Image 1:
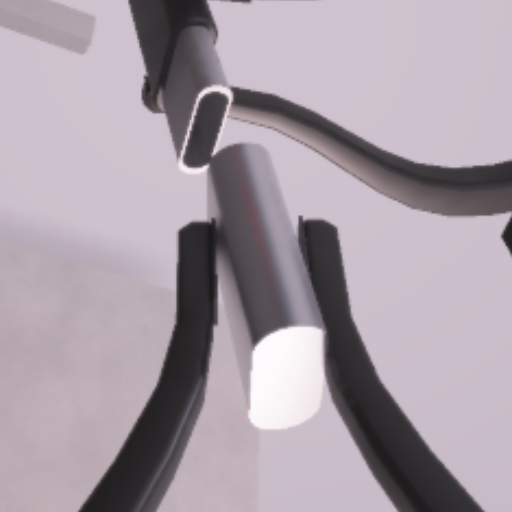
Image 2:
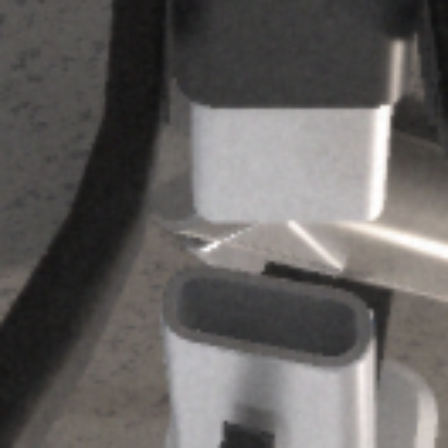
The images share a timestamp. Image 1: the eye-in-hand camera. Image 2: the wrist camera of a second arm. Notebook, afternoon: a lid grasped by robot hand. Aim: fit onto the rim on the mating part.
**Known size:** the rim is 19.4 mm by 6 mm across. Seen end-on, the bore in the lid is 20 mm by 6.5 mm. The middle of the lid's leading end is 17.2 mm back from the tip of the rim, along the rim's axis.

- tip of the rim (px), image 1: (205, 131)
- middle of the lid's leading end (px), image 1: (237, 194)
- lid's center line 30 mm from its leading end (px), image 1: (284, 366)
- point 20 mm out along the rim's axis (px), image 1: (231, 217)
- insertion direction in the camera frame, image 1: [-0.22, -0.56, 0.80]
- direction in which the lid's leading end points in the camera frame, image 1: [-0.19, -0.60, 0.78]
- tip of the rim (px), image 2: (288, 197)
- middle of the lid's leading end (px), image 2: (266, 315)
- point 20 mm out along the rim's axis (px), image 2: (284, 322)
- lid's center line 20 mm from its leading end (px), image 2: (273, 425)
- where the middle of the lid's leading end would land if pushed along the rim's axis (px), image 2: (268, 207)
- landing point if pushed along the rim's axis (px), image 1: (214, 122)

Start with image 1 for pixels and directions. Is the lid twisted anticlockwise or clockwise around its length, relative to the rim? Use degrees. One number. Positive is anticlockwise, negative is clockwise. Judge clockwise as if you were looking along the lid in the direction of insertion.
14

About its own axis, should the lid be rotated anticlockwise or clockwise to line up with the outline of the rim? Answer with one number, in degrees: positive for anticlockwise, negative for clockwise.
-14

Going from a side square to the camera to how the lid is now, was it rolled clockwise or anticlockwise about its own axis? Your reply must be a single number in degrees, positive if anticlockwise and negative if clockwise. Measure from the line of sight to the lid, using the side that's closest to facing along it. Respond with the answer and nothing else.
-11

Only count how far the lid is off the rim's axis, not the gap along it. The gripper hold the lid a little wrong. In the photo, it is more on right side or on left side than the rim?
Right side

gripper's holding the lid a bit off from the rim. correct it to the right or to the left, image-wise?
to the left

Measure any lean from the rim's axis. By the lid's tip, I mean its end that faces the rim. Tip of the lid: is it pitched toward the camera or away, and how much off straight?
Toward, 3°

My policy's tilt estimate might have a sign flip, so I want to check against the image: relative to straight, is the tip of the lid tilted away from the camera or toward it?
The tip is tilted toward the camera.

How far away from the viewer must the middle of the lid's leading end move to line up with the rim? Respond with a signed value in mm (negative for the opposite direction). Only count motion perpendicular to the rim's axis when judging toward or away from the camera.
1

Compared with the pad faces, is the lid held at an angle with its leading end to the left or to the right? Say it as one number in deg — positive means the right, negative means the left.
-10

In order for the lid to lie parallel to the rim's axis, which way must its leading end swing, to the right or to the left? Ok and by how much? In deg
left, 2 deg

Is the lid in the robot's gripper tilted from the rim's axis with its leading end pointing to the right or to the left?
right

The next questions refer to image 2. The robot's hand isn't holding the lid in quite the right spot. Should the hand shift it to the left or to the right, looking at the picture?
It should shift it to the right.

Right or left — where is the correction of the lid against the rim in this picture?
Right

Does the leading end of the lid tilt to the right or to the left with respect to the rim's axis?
left
